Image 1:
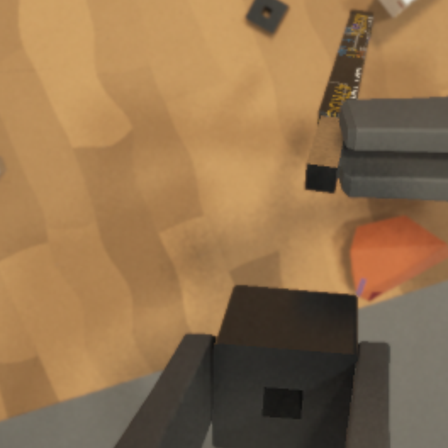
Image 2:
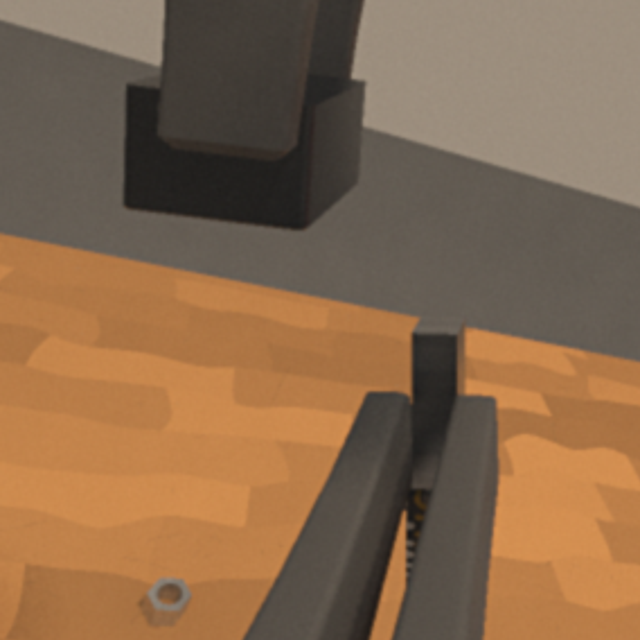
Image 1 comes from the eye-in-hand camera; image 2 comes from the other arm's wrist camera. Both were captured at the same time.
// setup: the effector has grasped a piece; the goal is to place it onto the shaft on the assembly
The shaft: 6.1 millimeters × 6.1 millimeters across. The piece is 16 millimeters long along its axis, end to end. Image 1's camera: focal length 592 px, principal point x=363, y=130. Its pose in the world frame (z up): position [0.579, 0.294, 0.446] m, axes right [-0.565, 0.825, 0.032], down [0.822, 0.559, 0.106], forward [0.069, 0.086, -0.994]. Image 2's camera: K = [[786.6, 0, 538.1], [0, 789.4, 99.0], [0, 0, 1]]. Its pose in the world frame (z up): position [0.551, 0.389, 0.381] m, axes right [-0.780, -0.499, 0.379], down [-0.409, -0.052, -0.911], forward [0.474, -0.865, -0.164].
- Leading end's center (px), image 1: x=292, y=338
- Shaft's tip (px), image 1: x=320, y=178
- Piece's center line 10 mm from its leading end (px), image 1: x=286, y=378
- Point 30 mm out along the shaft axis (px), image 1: x=293, y=284
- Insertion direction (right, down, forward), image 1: [0.07, -0.46, 0.88]
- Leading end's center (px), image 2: x=251, y=194
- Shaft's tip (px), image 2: x=439, y=324
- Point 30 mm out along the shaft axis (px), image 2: x=438, y=101
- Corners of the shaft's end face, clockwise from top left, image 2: x=421, y=316, x=465, y=317, x=457, y=334, x=411, y=332
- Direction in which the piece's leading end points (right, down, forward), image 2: [-0.11, 0.98, 0.16]
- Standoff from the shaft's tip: 16.8 mm
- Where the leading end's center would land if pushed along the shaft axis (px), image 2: x=254, y=315
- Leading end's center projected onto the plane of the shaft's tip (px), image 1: x=306, y=278

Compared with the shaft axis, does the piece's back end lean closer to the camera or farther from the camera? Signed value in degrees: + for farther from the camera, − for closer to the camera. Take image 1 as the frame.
-6

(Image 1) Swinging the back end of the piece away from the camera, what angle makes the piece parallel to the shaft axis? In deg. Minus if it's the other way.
6

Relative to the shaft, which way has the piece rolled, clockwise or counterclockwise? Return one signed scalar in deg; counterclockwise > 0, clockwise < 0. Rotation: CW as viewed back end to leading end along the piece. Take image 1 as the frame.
0

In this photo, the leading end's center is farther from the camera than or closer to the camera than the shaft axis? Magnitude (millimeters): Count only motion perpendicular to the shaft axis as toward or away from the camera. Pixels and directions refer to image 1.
26.0 mm farther

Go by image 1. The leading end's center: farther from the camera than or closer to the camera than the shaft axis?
Farther

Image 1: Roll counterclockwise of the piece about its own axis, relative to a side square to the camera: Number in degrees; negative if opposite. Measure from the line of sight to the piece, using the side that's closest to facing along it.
3

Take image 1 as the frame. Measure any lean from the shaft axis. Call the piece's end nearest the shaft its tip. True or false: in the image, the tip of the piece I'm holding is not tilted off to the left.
False

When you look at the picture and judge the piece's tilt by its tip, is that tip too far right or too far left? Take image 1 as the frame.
The tip is too far left.

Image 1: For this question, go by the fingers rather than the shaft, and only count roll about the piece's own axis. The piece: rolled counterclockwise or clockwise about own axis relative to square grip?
Clockwise

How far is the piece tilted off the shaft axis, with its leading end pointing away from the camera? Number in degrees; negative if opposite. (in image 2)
5
